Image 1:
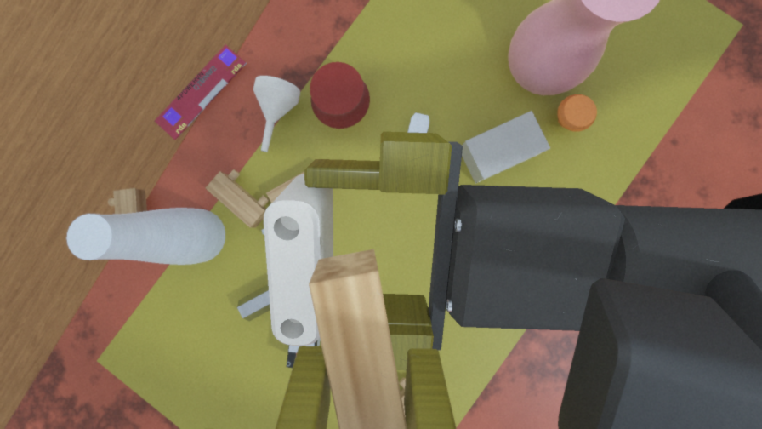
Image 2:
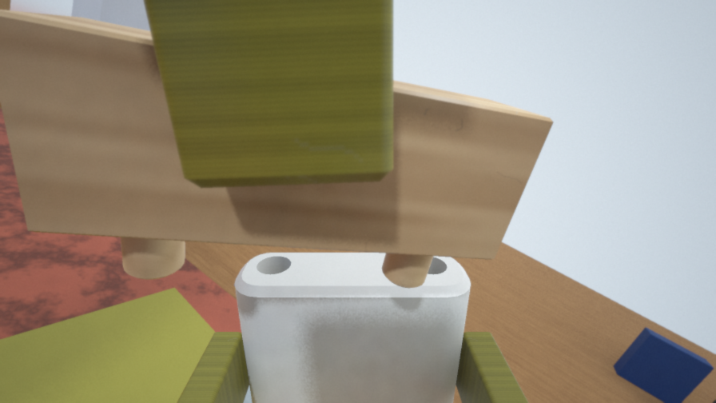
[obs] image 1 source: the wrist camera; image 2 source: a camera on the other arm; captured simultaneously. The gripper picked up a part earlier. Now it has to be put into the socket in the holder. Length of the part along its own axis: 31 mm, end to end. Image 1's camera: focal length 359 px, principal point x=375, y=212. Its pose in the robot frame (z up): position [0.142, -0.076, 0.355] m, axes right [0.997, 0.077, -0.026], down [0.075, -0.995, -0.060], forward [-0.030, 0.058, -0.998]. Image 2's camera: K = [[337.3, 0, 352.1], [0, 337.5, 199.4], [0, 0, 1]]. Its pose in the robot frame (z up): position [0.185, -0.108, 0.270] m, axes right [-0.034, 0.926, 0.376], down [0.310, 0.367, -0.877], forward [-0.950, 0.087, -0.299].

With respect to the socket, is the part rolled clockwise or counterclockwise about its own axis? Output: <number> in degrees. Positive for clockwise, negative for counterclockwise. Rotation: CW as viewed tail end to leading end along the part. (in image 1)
-11

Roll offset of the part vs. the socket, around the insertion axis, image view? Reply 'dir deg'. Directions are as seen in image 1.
ccw 11

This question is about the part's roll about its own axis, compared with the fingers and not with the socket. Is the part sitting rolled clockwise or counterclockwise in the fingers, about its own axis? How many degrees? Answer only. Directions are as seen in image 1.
counterclockwise, 12°

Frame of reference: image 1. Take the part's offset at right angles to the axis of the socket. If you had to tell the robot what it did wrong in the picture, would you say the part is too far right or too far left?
I'd say it's too far right.

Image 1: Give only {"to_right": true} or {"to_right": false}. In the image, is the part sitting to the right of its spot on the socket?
{"to_right": true}

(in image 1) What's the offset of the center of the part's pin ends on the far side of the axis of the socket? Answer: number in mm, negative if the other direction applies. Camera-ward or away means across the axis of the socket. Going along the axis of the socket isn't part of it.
4

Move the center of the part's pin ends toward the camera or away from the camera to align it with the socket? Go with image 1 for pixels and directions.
toward

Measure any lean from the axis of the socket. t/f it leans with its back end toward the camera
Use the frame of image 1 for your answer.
true

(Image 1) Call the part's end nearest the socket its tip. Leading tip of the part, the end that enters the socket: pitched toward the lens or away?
Away

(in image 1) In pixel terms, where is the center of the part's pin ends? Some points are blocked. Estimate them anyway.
x=364, y=335

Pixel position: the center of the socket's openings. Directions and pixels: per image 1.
x=289, y=281

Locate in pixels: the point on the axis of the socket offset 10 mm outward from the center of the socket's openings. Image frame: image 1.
x=282, y=296

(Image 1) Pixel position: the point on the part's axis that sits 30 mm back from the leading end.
x=367, y=396

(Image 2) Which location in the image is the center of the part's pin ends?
x=290, y=271

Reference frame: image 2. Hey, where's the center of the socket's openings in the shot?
x=351, y=264

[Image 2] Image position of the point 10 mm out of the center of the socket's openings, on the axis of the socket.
x=351, y=228

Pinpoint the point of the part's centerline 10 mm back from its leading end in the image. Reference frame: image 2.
x=298, y=216

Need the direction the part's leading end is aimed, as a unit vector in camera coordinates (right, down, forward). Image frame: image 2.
[-0.19, 0.90, 0.39]

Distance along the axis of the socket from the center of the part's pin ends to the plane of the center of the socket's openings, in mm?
15 mm

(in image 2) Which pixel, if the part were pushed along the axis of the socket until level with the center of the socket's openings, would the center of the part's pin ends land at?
x=295, y=345

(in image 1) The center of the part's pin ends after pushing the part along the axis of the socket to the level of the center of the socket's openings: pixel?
x=365, y=307

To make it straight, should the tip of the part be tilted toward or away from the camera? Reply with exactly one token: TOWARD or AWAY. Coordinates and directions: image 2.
TOWARD

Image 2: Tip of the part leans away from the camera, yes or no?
Yes

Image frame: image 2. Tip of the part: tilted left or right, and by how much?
Left by 11°
